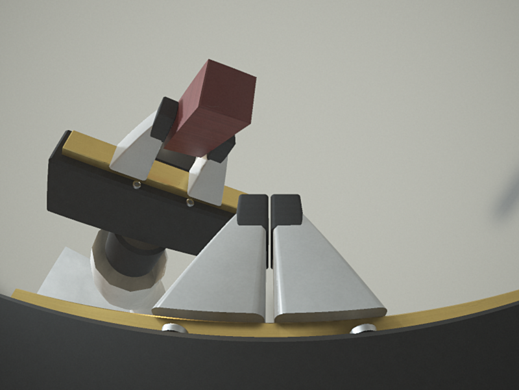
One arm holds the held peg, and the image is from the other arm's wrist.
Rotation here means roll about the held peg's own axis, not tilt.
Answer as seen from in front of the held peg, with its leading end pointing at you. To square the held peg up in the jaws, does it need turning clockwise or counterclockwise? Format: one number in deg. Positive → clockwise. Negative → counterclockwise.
7
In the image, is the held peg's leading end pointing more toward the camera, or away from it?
Toward
